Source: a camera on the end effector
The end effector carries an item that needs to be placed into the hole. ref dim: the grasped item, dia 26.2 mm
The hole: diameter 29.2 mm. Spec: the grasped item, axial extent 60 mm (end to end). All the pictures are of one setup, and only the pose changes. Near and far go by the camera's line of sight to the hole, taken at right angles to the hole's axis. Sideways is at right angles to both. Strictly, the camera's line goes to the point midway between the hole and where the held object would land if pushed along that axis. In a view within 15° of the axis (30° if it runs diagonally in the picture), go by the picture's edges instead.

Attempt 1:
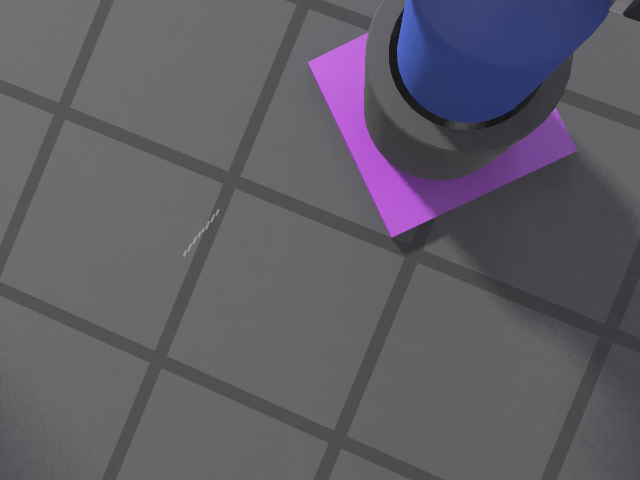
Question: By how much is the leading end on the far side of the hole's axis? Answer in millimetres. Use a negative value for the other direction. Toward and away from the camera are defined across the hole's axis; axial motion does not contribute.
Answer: -0.6

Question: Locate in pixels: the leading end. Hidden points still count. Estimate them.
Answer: [469, 52]

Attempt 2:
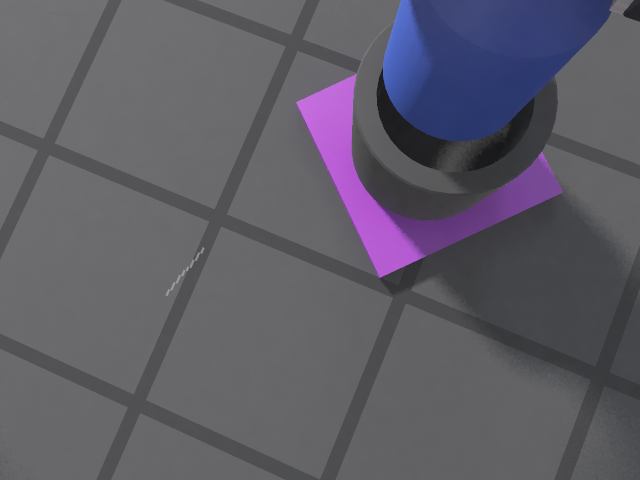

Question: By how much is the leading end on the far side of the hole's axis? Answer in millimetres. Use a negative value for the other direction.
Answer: 2.1

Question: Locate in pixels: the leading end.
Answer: [454, 74]
